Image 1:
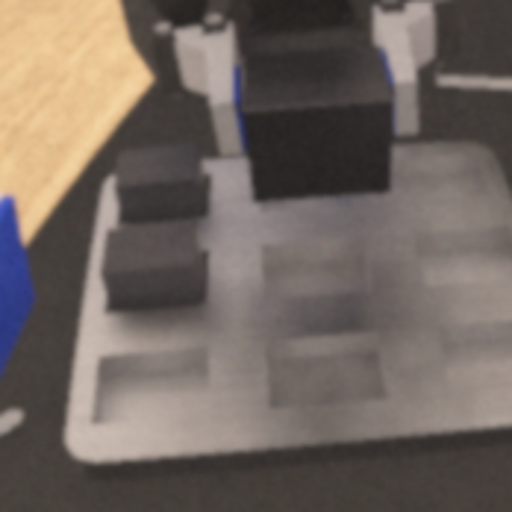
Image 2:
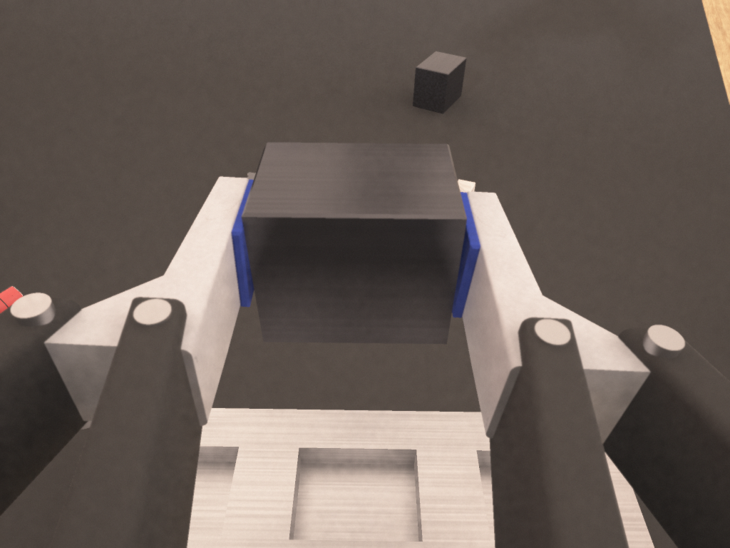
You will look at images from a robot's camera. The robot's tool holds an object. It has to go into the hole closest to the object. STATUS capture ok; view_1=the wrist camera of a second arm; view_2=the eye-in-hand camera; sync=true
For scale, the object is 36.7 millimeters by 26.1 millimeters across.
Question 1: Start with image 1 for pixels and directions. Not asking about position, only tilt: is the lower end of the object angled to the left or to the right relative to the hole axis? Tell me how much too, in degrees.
0 deg

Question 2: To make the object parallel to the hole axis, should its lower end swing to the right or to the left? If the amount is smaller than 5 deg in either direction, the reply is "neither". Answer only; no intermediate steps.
neither

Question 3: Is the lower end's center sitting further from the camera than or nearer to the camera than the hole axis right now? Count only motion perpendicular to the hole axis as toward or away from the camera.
nearer

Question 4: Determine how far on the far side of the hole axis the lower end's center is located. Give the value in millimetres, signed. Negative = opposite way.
-1.8

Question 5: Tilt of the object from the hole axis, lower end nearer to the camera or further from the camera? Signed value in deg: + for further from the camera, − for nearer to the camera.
3

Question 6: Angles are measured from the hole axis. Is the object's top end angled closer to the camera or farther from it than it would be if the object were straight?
It's angled closer to the camera.
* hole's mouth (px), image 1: (326,369)
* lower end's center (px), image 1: (317,168)
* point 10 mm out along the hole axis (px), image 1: (325,350)
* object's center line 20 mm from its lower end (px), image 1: (315,109)
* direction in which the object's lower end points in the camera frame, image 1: [0.01, 0.61, 0.80]
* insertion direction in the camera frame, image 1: [0.02, 0.64, 0.77]
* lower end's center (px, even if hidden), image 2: (356,300)
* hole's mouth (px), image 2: (356,491)
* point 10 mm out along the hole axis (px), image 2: (356,477)
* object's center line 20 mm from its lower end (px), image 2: (356,224)
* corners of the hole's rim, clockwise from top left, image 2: (298,447), (416,449), (422,541), (288,539)
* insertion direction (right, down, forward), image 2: [-0.01, 0.72, 0.69]
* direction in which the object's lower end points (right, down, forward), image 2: [0.00, 0.75, 0.66]
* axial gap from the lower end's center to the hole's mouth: 89.9 mm
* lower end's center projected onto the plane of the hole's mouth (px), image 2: (356,486)
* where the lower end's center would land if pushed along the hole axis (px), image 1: (327,372)
